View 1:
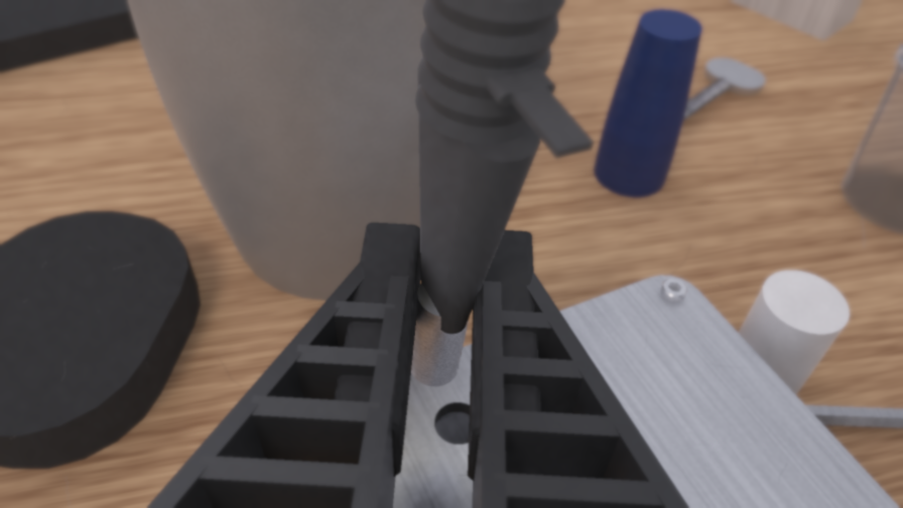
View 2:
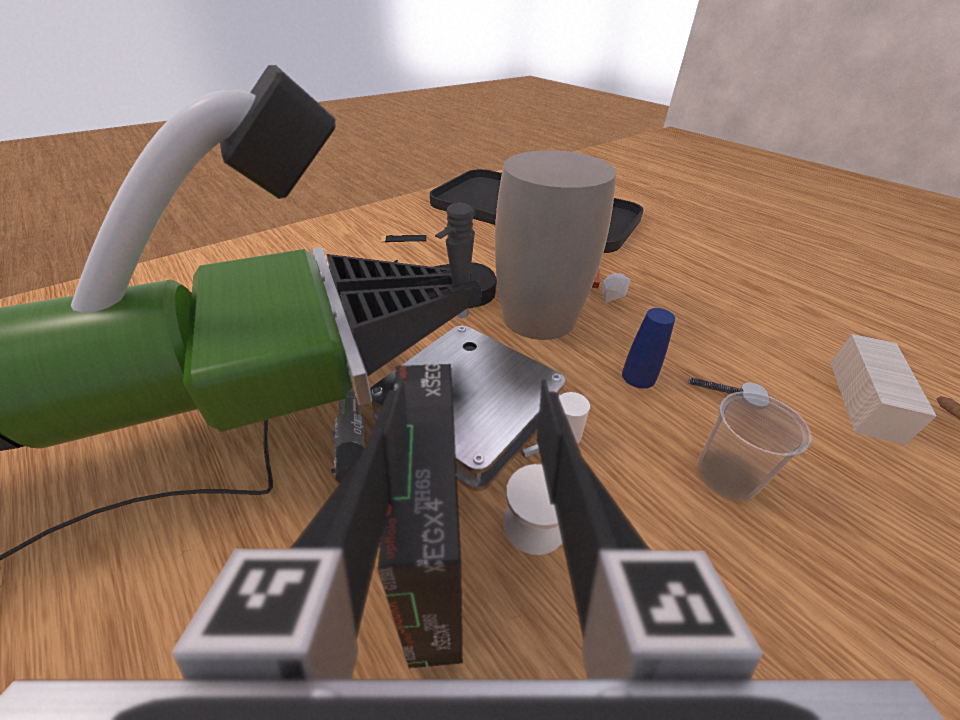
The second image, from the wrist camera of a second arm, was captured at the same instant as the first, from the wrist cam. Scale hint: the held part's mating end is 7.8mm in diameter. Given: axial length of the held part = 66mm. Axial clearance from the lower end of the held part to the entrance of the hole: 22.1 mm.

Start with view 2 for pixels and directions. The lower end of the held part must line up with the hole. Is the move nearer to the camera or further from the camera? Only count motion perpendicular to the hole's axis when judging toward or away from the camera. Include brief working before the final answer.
View 2: leading end at [462, 314], hole at [469, 346]
View 1: leading end at [433, 366], hole at [458, 422]
Let g be the gap along the axis, d the offset away from view 2's camera, and s the offset to the right in view 2
s ≈ -4.7 mm
In view 2 it looks 18.9 mm out along the axis: 0.77 g + 0.64 d + 0.01 s = 18.9
In view 1 it looks -4.6 mm across the axis (right is positive): -0.94 d + 0.35 s = -4.6
Solving: g = 22.0 mm, d = 3.1 mm
Answer: Nearer

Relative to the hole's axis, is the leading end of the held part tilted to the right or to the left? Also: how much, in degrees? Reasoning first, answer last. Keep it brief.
Leading end at [462, 314]
50 mm back along its center line: [460, 238]
If it were straight, that would be at [461, 234]
The difference has a component of 1.1 px to the left
At about 1.97 px/mm, that's 1.1 / 1.97 = 0.6 mm
Its back end leans asin(0.6 / 50) = 1° that way, so its leading end points to the right
Answer: 1° right

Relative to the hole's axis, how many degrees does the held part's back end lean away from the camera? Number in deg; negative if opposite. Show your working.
If it were straight, the held part would be seen about 54° from end-on
It's seen about 50° from end-on
Its back end leans 54 - 50 = 4° nearer to the camera, so its leading end points further from the camera
Answer: -4

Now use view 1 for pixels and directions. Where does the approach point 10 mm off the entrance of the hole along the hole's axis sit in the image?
[460, 392]

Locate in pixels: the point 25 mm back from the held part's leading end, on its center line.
[450, 264]

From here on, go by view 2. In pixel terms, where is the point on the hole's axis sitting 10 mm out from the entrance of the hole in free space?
[469, 333]

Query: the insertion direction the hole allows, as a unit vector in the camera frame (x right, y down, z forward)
[-0.02, 0.75, 0.66]

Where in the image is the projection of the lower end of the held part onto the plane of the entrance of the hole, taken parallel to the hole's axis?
[462, 343]

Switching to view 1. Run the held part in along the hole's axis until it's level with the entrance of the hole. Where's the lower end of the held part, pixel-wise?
[431, 436]
